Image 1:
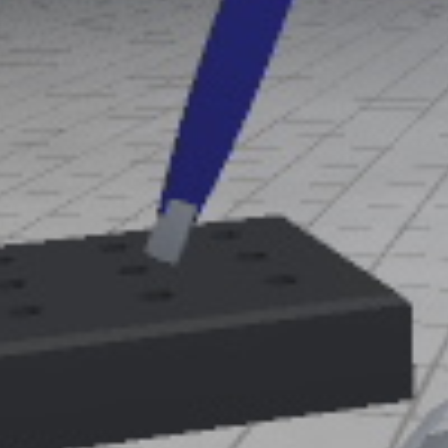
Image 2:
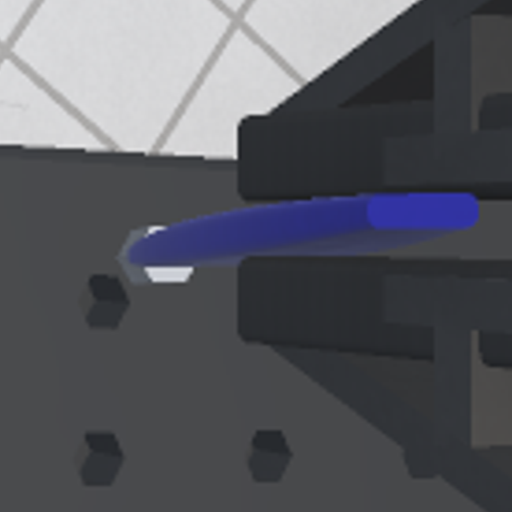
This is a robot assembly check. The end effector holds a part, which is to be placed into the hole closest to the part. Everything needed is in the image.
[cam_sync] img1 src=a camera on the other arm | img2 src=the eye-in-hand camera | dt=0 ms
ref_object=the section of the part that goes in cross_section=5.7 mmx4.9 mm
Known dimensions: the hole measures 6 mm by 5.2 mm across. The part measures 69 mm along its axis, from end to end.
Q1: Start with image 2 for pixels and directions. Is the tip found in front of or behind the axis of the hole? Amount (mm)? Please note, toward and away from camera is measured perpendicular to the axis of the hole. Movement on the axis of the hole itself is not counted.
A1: 0 mm
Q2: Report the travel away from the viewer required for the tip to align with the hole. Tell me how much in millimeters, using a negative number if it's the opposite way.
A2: 0
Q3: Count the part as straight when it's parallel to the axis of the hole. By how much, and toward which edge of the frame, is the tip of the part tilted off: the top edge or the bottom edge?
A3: 2° toward the bottom edge
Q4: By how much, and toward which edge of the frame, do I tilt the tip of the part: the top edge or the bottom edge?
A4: 2° toward the top edge
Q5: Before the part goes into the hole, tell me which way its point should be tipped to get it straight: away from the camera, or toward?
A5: Toward
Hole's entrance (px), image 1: (155, 295)
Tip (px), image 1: (161, 256)
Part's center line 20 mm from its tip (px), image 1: (207, 132)
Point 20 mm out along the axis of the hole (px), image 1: (148, 167)
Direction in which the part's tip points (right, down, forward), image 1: [-0.34, 0.94, 0.04]
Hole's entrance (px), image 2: (104, 302)
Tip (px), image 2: (146, 257)
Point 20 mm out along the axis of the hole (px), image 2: (235, 312)
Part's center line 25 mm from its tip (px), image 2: (214, 246)
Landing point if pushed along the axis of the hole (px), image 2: (102, 256)
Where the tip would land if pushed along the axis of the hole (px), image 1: (164, 303)
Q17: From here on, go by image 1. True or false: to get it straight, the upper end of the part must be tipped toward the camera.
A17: True
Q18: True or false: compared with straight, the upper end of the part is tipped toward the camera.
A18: False
